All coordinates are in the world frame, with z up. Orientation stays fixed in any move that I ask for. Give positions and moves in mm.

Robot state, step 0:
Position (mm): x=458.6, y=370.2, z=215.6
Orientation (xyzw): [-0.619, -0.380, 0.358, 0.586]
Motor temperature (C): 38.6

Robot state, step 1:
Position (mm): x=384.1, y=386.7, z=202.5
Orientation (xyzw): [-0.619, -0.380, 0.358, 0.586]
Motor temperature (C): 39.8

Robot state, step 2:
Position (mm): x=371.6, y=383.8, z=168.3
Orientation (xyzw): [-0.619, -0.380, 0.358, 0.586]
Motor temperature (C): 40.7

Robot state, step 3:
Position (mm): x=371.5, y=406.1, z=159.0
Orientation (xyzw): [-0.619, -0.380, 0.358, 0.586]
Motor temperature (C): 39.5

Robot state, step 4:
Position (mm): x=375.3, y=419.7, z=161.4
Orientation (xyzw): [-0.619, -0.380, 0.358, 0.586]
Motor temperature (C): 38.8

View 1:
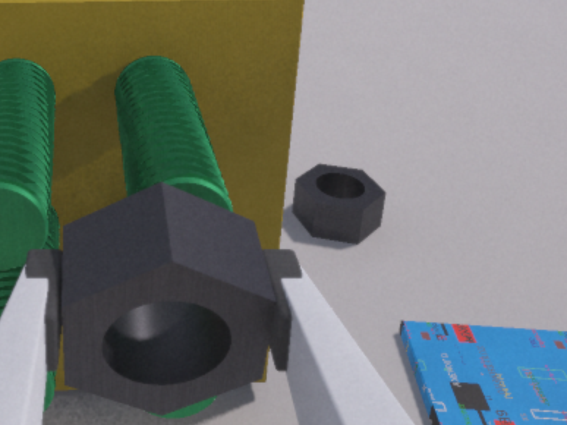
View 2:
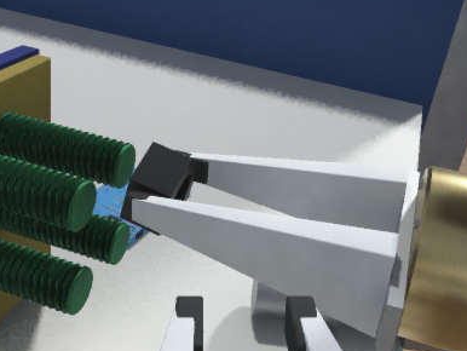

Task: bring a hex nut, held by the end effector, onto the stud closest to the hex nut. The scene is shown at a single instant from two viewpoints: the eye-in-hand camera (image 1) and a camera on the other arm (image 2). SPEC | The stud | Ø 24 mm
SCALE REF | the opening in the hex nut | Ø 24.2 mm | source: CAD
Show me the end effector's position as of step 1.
x=384.1, y=386.7, z=202.5
